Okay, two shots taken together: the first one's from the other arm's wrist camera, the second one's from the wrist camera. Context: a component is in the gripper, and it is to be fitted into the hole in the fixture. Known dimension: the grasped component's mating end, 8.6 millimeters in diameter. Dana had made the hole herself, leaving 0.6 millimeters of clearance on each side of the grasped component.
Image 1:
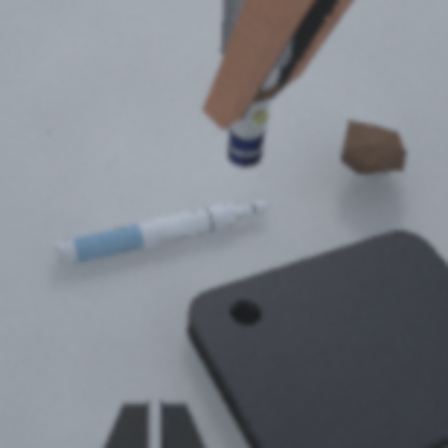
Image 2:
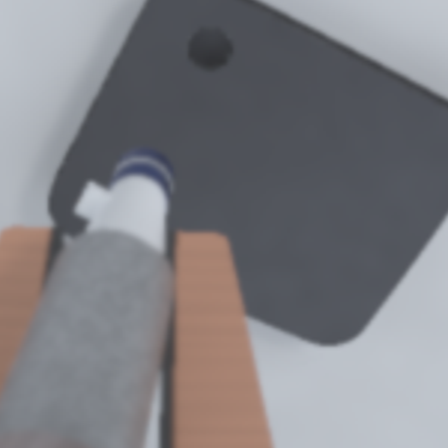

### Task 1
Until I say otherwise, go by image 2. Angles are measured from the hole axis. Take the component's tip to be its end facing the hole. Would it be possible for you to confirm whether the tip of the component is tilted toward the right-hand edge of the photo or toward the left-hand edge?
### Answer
It is tilted toward the right-hand edge.

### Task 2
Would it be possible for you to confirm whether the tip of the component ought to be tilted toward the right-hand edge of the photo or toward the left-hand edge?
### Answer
It ought to be tilted toward the left-hand edge.

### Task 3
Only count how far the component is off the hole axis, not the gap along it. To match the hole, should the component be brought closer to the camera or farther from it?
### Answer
Farther

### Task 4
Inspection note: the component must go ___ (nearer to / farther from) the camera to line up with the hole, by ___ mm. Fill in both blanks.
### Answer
Farther from, 2.5 mm

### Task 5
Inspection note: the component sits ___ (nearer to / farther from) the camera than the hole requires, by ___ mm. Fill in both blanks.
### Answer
Nearer to, 2.5 mm

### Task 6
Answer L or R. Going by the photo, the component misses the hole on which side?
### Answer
L

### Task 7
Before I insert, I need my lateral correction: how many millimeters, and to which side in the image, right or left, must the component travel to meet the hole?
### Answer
9.8 mm, right

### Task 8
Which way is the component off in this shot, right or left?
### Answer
It's off to the left.
